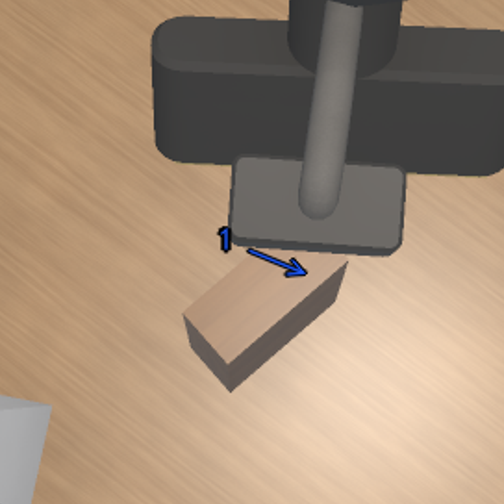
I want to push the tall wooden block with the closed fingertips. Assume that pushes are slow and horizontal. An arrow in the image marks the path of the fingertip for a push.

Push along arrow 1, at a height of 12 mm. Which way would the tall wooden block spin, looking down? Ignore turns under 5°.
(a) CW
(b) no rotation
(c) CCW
a

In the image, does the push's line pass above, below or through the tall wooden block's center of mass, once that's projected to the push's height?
Above it

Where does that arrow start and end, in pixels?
From (249, 250) to (303, 273)
